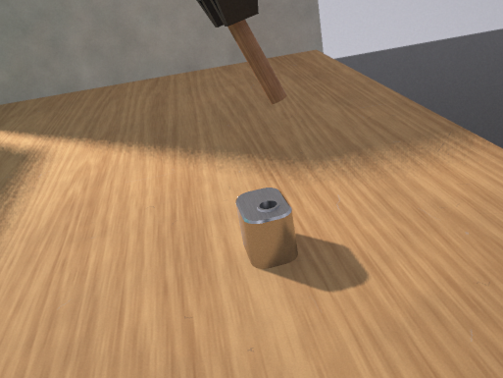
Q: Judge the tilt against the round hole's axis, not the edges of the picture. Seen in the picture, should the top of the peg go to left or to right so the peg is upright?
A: right
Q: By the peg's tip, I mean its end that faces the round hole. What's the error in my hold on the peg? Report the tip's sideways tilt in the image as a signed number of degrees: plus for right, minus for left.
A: 20.7°
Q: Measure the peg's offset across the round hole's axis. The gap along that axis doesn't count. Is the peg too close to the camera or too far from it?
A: Too far
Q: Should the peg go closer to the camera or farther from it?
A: Closer
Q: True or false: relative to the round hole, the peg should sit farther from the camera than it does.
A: False
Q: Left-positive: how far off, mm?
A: -14.8 mm
